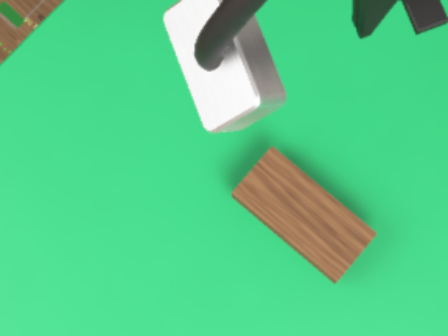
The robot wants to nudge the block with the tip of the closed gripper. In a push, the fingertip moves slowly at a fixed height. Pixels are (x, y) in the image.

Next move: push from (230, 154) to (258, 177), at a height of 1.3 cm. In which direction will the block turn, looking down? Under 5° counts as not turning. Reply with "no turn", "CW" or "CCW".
no turn
